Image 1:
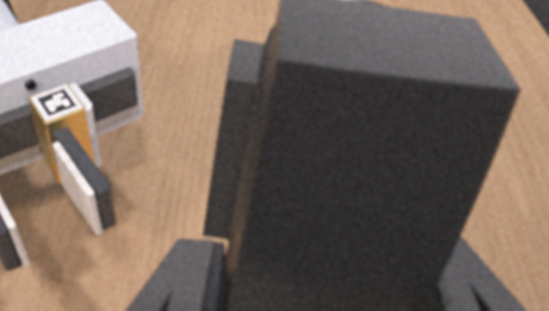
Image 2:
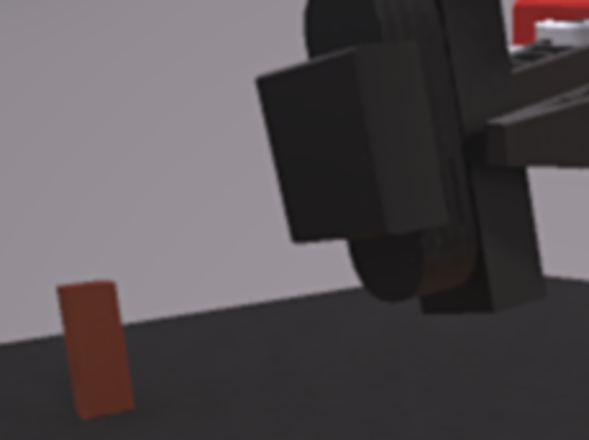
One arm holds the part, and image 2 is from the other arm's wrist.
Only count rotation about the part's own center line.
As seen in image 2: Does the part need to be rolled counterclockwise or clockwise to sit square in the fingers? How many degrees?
Clockwise, 11°
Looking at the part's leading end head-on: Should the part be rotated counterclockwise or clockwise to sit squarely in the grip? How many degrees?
Clockwise, 11°
